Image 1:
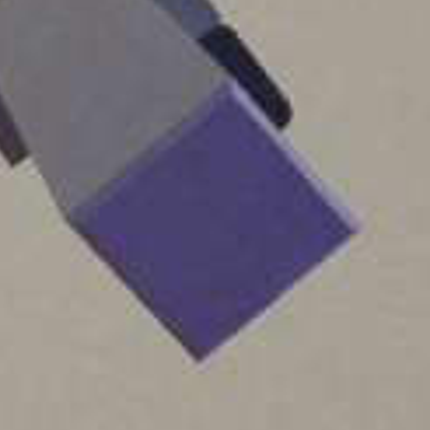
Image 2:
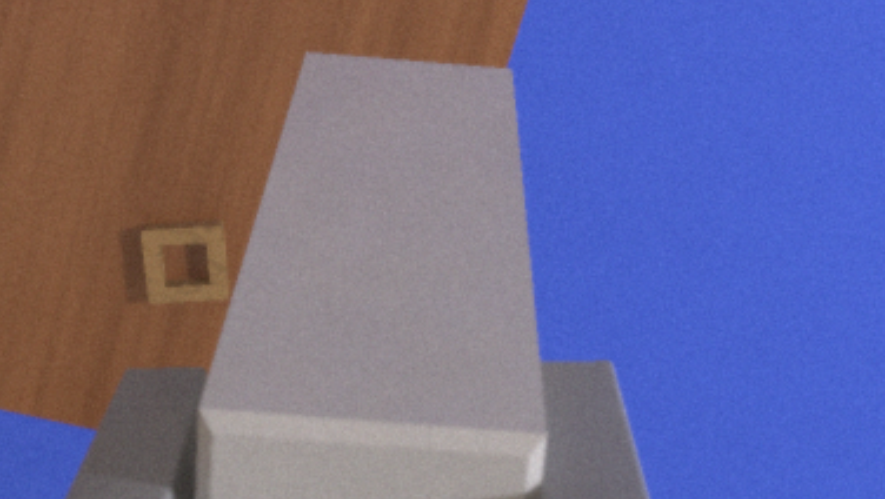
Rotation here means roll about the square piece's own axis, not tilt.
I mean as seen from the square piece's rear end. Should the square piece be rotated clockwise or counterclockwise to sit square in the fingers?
Counterclockwise
